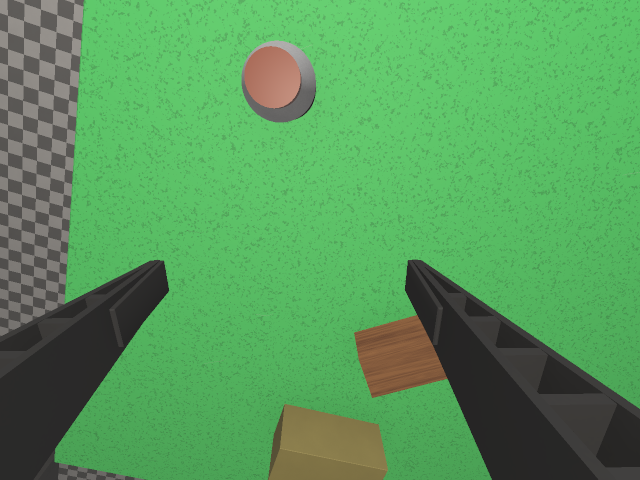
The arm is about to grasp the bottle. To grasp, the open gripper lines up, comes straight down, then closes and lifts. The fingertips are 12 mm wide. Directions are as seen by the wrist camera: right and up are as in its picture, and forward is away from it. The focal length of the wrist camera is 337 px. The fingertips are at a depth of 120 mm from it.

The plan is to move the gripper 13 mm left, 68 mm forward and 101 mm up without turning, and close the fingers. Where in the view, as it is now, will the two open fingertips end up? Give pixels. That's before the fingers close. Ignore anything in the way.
(199, 81) and (352, 82)

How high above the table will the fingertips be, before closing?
81 mm

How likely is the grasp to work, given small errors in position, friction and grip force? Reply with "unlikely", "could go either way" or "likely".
likely
